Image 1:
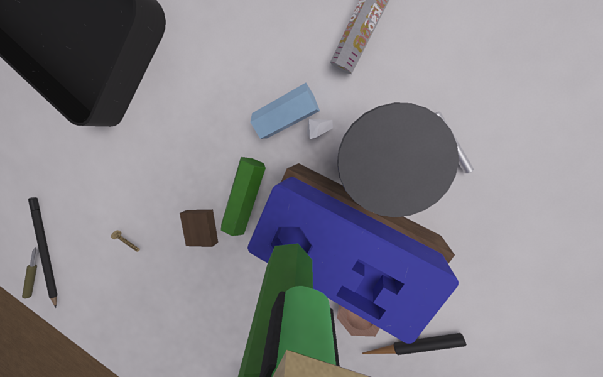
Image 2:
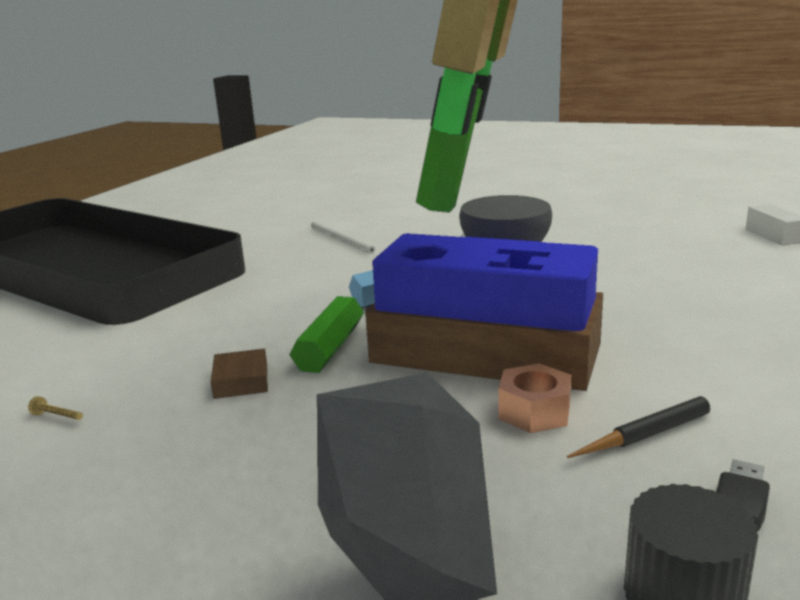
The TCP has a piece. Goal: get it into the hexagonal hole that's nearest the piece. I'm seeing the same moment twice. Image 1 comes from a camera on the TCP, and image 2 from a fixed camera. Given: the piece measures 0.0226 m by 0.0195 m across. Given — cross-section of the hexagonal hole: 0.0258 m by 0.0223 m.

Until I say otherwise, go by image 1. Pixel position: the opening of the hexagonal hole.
(290, 245)

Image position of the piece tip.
(289, 261)

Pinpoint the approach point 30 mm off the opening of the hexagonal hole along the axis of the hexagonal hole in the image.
(272, 272)

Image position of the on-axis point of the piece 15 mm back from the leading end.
(287, 281)

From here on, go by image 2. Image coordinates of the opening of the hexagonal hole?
(424, 252)

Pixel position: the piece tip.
(435, 205)

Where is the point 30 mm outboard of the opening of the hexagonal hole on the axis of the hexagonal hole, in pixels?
(422, 197)

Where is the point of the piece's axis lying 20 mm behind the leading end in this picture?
(443, 169)

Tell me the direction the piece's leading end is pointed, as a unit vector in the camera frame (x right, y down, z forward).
[-0.18, 0.87, 0.46]

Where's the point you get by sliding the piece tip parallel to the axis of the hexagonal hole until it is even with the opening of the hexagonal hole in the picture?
(436, 248)

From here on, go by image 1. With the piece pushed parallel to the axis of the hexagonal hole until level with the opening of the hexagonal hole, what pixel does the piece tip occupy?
(301, 241)

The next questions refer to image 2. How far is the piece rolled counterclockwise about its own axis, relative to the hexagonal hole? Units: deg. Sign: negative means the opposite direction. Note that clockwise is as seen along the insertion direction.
2

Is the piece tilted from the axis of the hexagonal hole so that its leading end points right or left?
Left

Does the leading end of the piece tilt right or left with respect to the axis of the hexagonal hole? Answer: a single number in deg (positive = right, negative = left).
-13

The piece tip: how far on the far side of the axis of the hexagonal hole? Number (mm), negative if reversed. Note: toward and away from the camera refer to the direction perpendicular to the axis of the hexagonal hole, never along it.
4.4

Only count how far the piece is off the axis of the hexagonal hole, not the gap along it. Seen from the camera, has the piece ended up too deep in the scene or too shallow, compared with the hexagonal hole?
Too deep

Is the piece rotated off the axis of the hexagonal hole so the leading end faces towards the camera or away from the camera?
Away

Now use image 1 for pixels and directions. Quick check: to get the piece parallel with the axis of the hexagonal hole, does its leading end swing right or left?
Right

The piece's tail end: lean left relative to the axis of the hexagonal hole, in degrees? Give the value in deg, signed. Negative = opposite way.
-13

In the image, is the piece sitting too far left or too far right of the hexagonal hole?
Right

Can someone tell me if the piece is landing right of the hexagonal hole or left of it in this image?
It's landing right of it.
